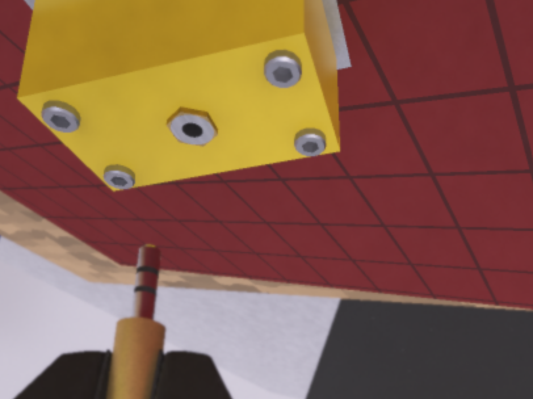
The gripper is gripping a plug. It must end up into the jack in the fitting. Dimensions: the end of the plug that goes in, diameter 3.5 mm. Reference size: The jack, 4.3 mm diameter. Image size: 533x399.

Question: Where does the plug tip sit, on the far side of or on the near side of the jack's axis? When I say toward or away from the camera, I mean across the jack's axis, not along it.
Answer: Near side
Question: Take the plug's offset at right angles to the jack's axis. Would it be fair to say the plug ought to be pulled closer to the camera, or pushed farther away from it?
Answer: pushed
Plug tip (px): (150, 248)
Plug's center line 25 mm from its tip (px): (133, 393)
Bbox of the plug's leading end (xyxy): [142, 244, 158, 252]
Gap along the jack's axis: 33.8 mm
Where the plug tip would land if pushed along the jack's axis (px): (163, 86)
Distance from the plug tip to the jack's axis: 11.8 mm
